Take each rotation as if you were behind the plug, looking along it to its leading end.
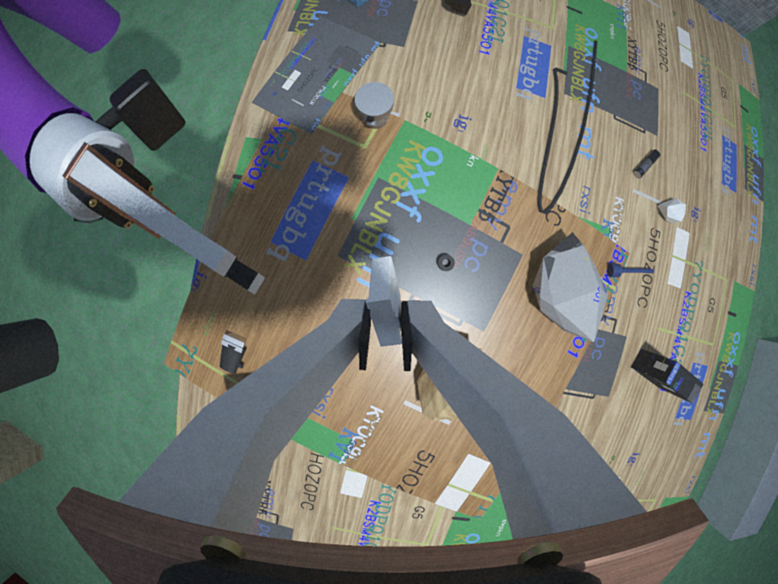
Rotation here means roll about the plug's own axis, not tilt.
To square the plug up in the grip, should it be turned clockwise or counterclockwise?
Clockwise

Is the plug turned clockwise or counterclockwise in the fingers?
Counterclockwise
